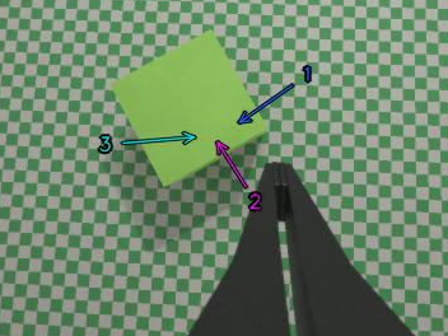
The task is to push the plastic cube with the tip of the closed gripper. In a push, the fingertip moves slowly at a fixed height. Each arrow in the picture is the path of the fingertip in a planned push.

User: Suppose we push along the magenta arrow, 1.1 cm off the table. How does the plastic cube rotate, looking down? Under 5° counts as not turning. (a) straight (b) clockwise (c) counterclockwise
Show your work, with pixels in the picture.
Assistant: The push goes from (246, 187) to (217, 142).
In the picture, it goes mostly up.
The center of mass is at (196, 112). Projected to the push's height, it's at (200, 115).
The push's line passes through the center of mass.
Pushing up, through the center of mass, slides it with almost no turn.
Answer: a
